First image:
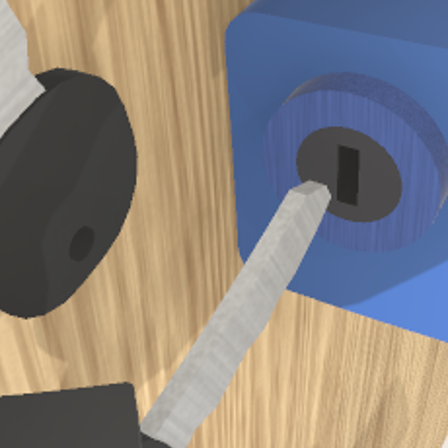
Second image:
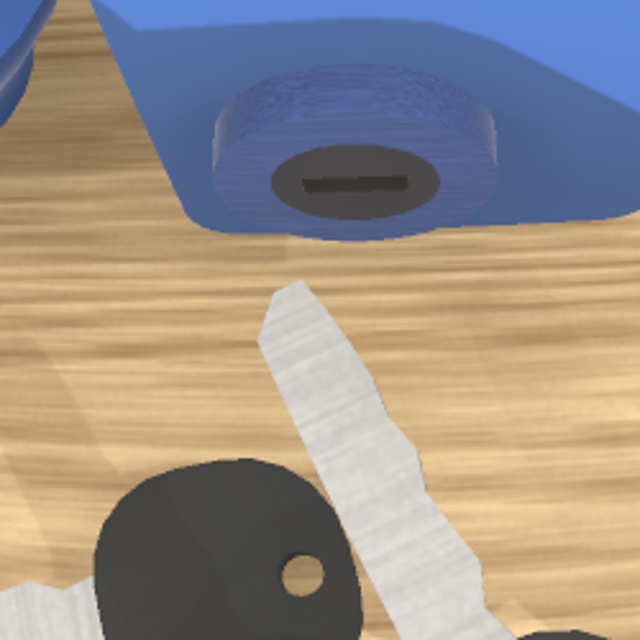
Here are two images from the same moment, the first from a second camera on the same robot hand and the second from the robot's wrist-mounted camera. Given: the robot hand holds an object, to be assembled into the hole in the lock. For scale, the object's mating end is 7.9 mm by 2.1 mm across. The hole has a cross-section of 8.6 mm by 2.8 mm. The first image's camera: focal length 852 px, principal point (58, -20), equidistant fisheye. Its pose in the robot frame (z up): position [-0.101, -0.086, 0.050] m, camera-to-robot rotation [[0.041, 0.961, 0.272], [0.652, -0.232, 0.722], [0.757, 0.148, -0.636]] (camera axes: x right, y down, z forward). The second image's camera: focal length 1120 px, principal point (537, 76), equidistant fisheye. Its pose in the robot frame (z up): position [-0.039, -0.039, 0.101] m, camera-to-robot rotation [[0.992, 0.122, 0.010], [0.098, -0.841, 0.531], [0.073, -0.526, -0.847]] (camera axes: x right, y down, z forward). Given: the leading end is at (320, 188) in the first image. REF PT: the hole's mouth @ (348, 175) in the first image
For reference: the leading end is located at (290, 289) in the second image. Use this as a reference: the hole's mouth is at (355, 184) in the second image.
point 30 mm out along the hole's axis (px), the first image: (217, 350)
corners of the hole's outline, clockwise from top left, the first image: (338, 144), (359, 149), (357, 206), (336, 200)
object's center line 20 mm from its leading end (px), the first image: (224, 347)
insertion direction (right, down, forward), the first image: [0.63, -0.41, 0.66]
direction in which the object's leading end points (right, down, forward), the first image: [0.57, -0.72, 0.40]
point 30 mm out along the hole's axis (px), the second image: (366, 554)
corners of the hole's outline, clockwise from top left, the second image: (301, 178), (407, 174), (408, 189), (305, 193)
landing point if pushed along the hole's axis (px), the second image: (291, 183)
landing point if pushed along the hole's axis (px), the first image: (354, 141)
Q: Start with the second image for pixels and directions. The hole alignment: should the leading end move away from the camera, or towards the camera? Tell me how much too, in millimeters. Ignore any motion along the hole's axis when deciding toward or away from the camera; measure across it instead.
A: away, 0.1 mm
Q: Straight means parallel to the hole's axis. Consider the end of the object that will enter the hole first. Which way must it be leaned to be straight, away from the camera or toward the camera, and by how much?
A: Away from the camera, 2°
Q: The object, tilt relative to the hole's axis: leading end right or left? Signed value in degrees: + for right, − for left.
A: -24
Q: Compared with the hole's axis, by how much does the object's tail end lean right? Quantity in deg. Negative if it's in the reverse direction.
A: 24
